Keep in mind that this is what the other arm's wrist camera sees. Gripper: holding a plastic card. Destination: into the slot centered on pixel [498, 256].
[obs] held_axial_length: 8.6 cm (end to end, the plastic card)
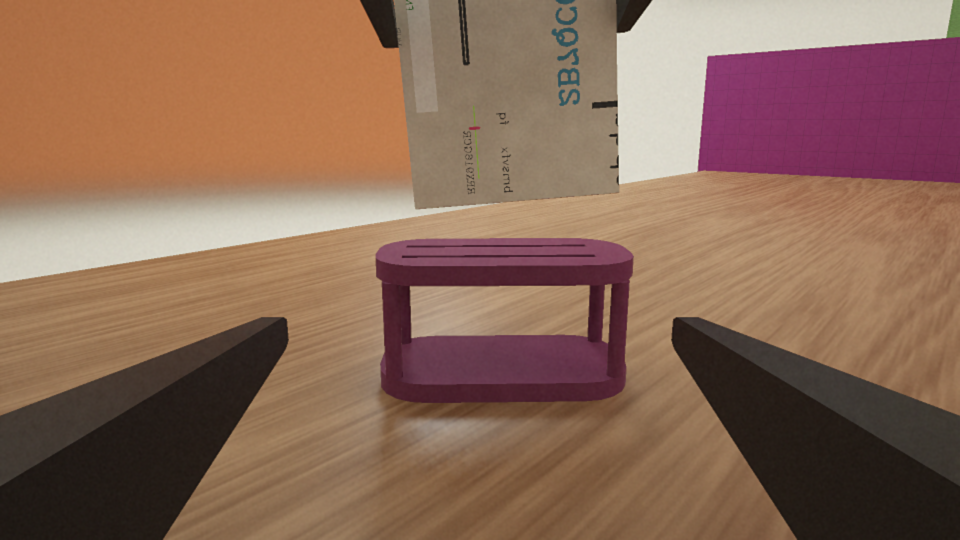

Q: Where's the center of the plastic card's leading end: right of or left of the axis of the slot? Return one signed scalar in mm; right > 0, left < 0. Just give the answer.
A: 5.0
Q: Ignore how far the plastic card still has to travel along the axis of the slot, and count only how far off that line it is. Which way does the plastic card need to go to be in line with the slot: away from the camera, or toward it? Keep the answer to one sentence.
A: It needs to go away from the camera.
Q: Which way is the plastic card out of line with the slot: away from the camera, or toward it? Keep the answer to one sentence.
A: It is out of line toward the camera.
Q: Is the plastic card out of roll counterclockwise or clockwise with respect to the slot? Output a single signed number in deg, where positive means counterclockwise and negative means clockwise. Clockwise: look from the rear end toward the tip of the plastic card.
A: 2
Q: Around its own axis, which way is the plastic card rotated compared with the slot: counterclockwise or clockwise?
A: counterclockwise
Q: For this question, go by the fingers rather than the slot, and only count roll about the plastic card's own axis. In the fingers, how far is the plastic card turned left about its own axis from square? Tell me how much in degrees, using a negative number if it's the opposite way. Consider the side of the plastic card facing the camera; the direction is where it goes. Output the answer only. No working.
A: 1
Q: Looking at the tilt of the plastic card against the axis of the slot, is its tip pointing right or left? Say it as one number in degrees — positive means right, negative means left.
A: 4
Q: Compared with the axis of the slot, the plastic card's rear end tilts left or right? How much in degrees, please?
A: left, 4 degrees
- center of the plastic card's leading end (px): (517, 201)
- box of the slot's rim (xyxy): [400, 254, 596, 257]
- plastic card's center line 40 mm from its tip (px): (508, 39)
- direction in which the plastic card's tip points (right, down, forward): [0.07, 0.97, 0.24]
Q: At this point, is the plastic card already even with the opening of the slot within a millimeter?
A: no
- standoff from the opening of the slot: 17.3 mm
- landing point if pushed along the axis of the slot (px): (516, 265)
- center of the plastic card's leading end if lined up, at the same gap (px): (499, 196)
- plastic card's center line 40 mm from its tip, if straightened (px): (520, 39)
